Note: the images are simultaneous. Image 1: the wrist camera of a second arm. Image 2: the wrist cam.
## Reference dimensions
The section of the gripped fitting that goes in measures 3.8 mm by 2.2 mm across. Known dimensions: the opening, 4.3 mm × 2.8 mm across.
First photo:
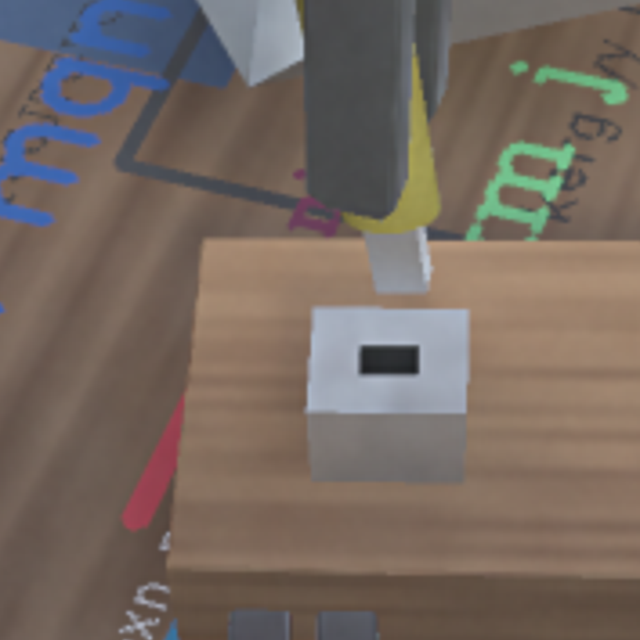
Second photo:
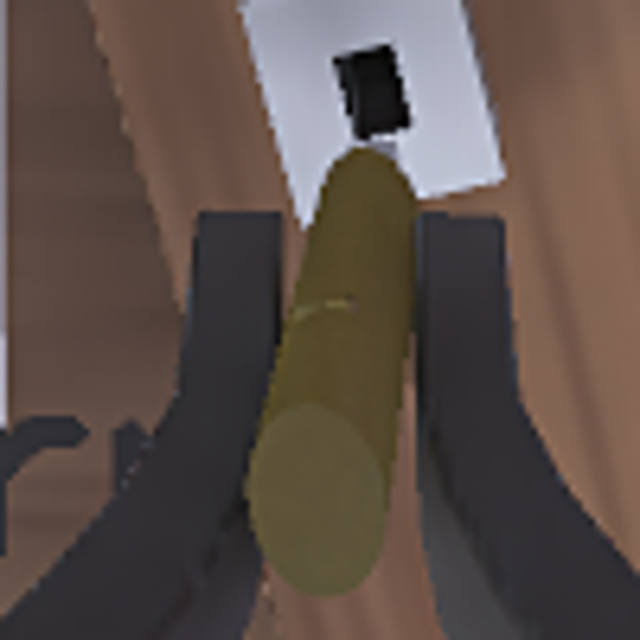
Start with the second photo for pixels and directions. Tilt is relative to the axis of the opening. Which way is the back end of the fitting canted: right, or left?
It's canted left.

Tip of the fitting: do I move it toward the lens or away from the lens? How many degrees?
Toward the lens, 6°

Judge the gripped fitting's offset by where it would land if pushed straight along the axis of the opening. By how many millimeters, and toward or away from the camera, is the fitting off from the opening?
1 mm away from the camera.

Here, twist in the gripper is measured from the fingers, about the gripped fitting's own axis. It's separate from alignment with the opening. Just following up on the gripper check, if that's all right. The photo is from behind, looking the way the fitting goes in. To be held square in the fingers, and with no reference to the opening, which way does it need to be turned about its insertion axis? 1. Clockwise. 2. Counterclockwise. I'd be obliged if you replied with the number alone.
1

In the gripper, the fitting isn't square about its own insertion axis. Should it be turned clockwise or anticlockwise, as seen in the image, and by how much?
clockwise, 8°
